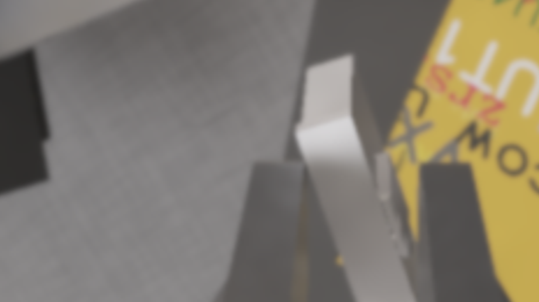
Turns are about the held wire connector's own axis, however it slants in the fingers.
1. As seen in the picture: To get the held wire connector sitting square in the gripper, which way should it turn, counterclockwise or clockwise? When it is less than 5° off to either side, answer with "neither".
Clockwise

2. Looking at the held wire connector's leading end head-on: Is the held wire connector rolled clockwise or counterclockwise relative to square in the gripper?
Clockwise

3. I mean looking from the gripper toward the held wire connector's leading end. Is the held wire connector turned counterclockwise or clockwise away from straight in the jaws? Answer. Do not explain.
Counterclockwise
